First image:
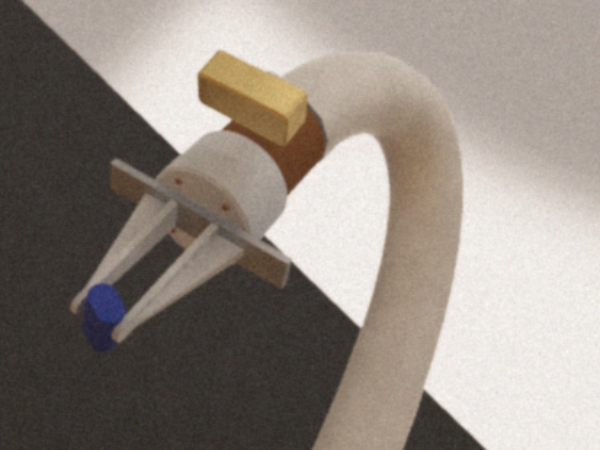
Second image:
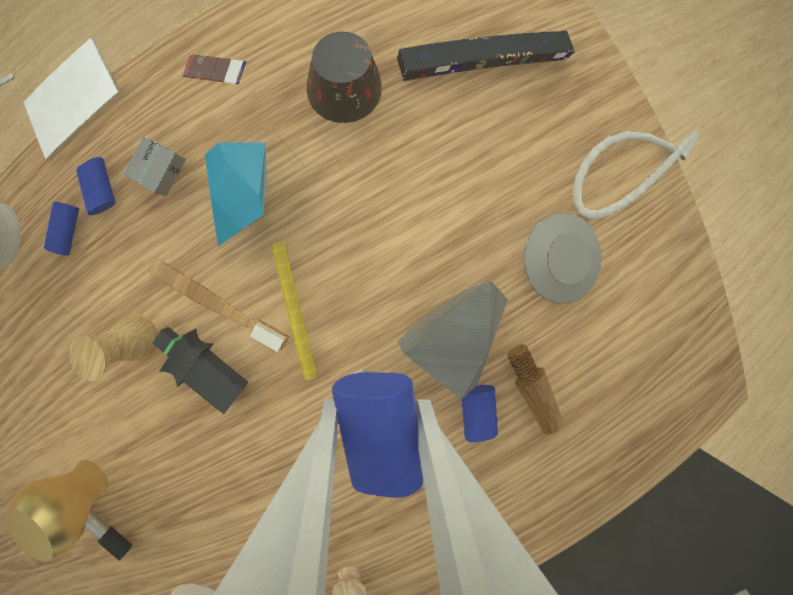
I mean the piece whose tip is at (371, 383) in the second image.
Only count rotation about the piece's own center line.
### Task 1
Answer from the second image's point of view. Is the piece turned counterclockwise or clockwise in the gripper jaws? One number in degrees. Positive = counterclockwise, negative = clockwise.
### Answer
-23
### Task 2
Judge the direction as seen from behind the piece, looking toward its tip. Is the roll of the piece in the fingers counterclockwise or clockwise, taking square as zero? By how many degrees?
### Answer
23° counterclockwise
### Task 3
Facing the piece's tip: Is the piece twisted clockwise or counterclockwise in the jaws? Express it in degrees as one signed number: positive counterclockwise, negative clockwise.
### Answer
-23
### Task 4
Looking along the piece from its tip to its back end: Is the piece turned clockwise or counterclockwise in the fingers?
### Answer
clockwise
